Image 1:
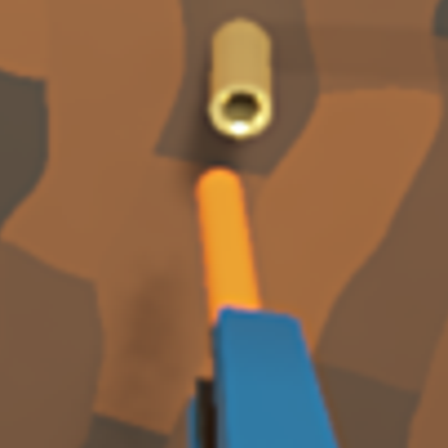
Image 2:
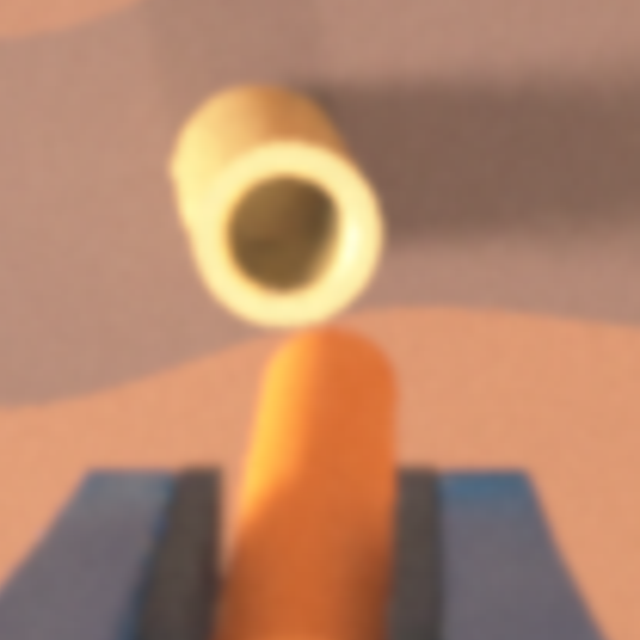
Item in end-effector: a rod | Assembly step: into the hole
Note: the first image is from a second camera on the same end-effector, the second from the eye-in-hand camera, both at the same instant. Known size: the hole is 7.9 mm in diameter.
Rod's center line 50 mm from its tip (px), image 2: x=309, y=590
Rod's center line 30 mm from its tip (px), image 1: x=231, y=287

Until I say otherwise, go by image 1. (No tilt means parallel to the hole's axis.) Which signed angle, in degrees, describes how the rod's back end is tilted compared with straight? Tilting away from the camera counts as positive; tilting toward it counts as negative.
-5°

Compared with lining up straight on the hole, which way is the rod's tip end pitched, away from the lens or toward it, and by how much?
Away from the lens, 5°
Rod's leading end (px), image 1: x=219, y=189

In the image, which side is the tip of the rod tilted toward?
Left

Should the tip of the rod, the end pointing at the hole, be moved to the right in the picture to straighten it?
Yes
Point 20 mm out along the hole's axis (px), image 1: x=242, y=170
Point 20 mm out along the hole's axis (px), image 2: x=312, y=298
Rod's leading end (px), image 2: x=331, y=392
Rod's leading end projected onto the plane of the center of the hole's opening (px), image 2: x=296, y=299
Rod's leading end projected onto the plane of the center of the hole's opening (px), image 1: x=219, y=108
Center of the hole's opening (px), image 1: x=241, y=110
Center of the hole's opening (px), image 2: x=286, y=234

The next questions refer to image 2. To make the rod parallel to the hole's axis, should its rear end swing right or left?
Right

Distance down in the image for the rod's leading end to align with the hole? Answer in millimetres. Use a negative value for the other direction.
-4.2
